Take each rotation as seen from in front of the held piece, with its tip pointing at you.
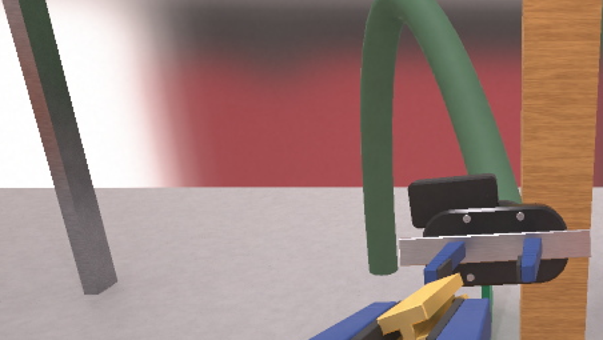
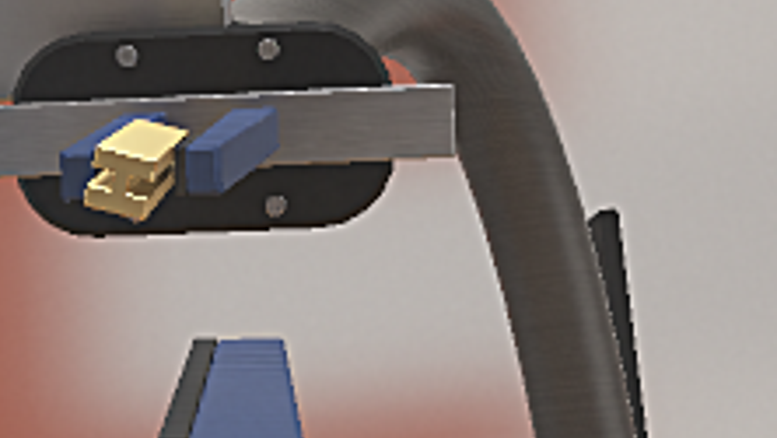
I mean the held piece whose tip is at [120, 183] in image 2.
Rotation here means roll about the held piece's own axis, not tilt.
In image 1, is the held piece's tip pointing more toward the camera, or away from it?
Away

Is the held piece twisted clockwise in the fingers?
Yes
